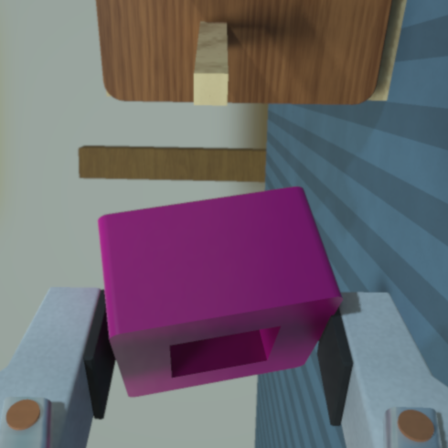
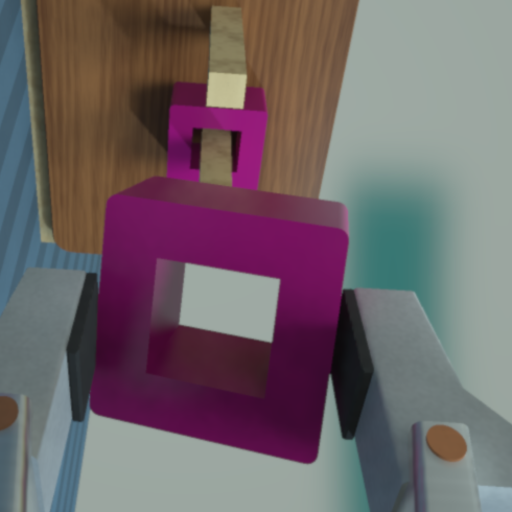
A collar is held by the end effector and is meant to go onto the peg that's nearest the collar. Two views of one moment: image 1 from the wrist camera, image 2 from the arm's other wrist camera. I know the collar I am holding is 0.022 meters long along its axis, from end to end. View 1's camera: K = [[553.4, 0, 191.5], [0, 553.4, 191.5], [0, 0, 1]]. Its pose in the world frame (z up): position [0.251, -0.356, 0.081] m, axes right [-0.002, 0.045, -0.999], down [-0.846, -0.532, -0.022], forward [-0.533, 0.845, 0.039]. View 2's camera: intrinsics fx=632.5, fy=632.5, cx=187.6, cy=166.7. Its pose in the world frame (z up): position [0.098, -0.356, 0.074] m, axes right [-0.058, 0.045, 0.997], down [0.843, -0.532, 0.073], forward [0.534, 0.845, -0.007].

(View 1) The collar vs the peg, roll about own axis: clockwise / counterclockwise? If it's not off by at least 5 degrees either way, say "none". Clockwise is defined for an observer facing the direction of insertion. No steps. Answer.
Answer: none

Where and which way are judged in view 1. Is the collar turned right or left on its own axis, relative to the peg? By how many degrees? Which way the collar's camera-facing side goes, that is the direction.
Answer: 0.9 degrees left

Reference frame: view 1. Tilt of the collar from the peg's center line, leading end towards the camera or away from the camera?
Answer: towards

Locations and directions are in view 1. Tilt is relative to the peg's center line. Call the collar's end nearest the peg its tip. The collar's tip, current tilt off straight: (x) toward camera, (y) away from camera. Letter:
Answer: x

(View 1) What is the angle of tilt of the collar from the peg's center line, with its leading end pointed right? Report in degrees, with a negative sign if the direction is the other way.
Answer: -13.3

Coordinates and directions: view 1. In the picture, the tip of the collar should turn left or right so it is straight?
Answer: right

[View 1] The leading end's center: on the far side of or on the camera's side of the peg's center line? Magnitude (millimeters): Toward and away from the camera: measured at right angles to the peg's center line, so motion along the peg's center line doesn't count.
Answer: 0 mm

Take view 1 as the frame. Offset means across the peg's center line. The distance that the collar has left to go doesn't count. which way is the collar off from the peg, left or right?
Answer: left

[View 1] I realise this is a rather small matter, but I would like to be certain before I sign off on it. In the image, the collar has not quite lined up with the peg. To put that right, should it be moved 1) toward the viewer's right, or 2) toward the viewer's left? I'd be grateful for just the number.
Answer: 1

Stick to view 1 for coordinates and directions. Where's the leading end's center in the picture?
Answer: (200, 249)

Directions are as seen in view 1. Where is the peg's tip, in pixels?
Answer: (210, 89)

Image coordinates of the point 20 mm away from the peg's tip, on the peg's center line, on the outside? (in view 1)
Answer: (209, 114)

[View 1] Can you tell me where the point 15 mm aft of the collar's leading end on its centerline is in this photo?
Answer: (215, 318)

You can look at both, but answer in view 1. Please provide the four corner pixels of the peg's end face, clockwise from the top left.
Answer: (194, 73), (228, 73), (227, 105), (194, 105)

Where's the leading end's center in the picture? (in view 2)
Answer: (233, 285)

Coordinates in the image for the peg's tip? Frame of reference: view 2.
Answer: (226, 90)

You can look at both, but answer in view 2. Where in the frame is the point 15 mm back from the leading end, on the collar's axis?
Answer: (218, 312)

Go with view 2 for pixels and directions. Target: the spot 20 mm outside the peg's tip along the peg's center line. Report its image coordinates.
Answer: (226, 121)

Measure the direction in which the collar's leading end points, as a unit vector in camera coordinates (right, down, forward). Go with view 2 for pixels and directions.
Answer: [0.23, -0.12, 0.96]

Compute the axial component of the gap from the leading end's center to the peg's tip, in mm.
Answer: 87

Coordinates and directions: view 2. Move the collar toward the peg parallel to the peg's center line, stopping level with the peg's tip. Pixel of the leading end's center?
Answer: (228, 89)

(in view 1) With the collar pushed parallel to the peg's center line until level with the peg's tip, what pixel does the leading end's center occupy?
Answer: (208, 90)
